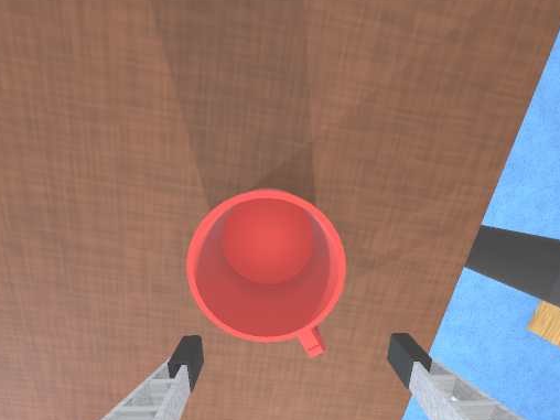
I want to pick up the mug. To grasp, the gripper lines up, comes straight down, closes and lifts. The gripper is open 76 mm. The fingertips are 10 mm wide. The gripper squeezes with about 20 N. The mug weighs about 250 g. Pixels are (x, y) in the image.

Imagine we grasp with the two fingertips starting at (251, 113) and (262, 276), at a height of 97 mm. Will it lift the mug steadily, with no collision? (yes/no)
no
